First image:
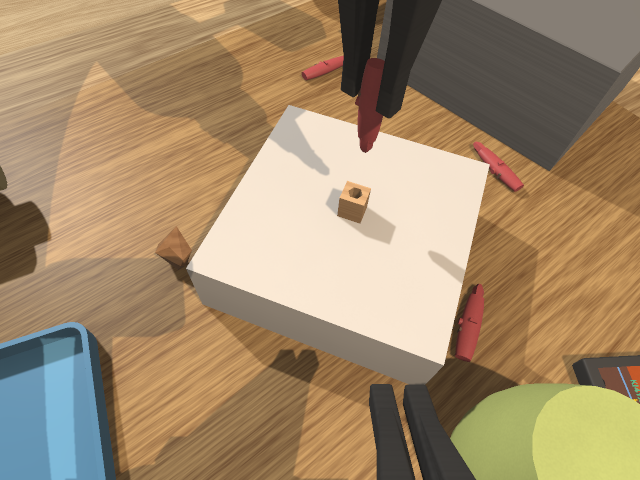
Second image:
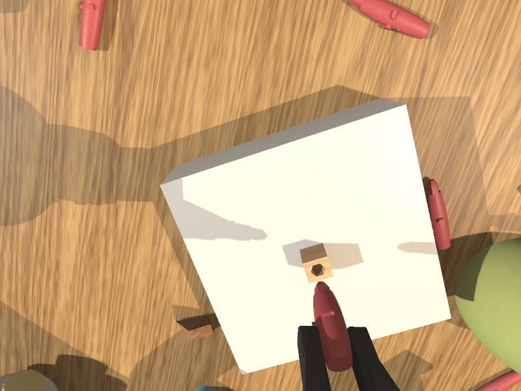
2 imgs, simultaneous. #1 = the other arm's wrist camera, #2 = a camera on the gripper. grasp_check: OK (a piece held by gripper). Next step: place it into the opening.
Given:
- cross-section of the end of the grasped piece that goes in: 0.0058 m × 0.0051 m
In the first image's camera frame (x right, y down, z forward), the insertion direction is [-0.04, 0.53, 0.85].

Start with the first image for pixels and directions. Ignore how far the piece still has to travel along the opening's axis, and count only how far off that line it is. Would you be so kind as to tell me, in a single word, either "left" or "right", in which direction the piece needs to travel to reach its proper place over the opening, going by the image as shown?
left
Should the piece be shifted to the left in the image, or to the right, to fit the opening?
It should be shifted to the left.
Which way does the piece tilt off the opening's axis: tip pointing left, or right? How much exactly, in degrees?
Right, 1°
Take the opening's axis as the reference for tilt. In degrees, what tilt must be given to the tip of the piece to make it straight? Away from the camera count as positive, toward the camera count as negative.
-2°
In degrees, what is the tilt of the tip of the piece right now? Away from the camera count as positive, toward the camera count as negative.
+2°
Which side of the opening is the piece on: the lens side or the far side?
the far side
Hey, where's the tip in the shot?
[365, 150]
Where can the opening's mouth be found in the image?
[355, 193]
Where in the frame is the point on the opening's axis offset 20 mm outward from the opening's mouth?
[360, 162]
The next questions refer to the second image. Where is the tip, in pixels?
[320, 284]
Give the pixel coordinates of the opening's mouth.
[318, 270]
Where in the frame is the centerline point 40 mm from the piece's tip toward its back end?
[339, 361]
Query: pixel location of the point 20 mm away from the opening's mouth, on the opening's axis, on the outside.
[324, 295]
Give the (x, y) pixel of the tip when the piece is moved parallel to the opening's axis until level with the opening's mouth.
[313, 258]
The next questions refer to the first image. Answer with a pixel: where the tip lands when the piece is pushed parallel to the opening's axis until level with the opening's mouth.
[359, 183]
